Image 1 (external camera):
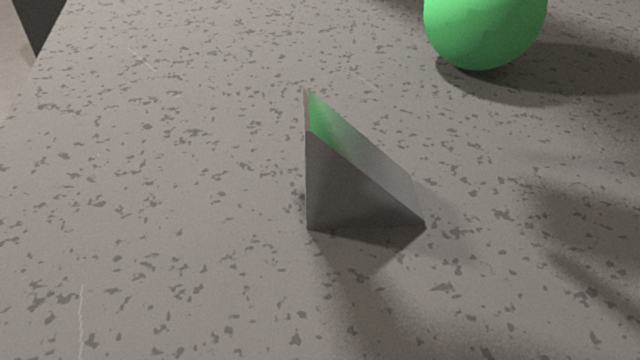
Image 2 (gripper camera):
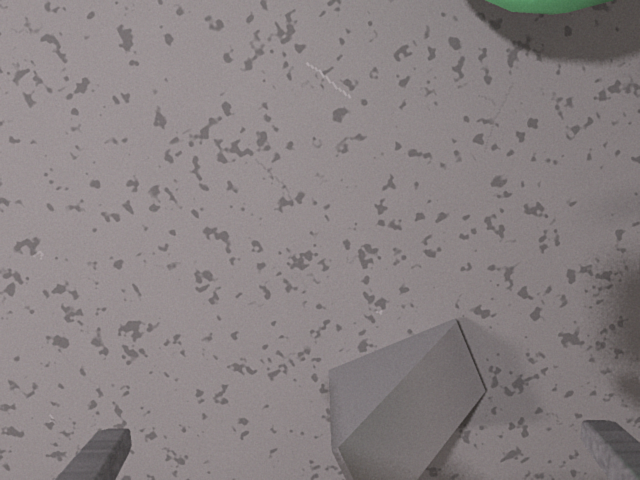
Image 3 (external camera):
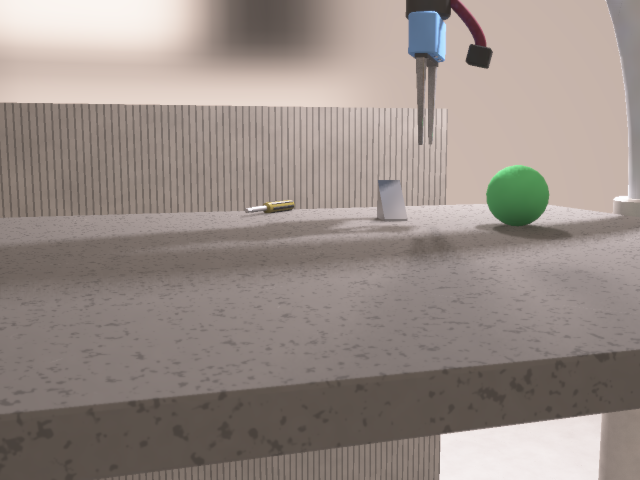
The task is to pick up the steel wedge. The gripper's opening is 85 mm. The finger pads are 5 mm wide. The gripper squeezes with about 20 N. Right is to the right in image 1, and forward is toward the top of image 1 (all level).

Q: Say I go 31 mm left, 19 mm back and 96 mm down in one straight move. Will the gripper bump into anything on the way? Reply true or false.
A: true
